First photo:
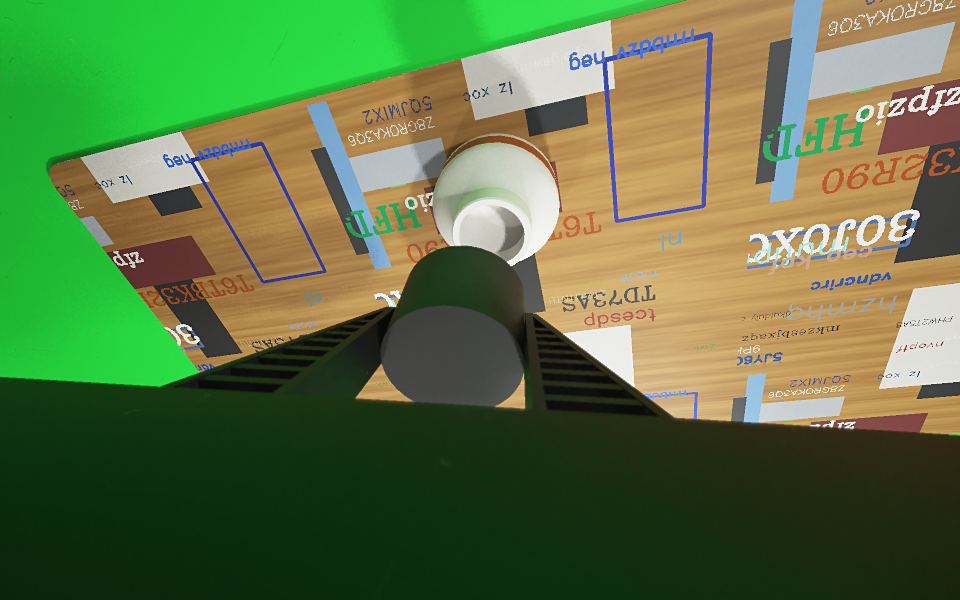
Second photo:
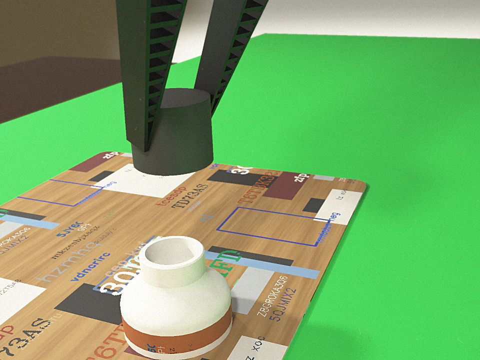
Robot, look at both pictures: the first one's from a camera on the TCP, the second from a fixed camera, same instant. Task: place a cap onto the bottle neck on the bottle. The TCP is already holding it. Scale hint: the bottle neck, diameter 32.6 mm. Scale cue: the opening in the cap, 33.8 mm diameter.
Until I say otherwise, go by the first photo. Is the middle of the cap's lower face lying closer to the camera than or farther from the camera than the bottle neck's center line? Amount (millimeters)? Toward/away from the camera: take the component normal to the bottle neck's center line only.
closer, 1 mm
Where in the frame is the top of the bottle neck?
(491, 236)
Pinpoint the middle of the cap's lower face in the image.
(464, 297)
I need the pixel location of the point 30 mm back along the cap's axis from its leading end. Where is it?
(452, 362)
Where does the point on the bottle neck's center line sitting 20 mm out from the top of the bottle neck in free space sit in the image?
(487, 261)
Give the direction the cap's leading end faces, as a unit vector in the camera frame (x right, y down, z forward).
[0.08, -0.57, 0.82]
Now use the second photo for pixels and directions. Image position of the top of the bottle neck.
(171, 250)
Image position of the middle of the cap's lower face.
(173, 161)
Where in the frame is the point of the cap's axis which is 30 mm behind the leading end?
(168, 98)
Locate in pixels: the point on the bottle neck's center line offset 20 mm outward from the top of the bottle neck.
(168, 214)
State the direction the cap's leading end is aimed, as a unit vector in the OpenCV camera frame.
[0.03, 0.92, 0.38]
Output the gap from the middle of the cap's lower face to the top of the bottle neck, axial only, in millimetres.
46 mm
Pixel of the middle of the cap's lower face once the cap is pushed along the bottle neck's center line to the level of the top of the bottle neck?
(181, 247)
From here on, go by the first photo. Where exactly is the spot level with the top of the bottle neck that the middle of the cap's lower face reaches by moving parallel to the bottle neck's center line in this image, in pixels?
(477, 232)
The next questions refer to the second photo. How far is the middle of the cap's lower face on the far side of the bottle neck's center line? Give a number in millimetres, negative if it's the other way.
3
